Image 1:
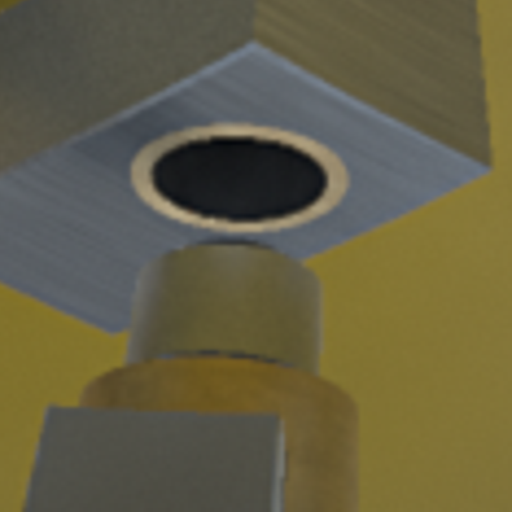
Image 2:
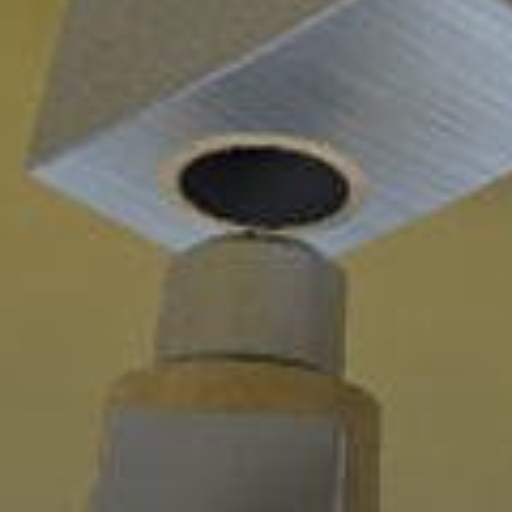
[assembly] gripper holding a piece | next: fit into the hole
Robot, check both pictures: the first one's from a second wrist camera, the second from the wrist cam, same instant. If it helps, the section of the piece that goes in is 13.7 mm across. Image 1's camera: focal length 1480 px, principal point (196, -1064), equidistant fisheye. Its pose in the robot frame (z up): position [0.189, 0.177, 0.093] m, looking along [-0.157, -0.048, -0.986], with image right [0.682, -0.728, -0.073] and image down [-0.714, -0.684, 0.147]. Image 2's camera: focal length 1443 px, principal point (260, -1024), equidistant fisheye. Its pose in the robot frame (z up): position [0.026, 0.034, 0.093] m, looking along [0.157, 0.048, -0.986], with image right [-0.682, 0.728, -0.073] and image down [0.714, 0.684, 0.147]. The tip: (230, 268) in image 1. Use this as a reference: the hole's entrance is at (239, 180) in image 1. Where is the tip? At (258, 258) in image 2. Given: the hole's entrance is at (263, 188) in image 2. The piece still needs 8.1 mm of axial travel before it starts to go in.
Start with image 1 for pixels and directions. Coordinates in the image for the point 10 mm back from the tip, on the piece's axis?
(222, 371)
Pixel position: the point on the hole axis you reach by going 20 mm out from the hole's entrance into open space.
(223, 387)
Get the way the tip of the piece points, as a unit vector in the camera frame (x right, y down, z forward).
[0.08, -0.10, 0.99]
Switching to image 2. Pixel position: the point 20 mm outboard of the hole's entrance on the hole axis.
(243, 389)
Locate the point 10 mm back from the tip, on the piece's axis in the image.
(248, 364)
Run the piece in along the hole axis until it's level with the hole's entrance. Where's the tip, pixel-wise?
(265, 180)
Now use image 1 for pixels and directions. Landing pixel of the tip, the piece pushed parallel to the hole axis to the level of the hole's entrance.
(236, 189)
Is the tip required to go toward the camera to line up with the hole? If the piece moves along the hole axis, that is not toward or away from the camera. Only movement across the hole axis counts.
Yes
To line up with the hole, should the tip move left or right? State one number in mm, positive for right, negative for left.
0
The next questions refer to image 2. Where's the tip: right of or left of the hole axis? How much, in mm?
0 mm
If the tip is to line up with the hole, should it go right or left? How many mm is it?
0 mm
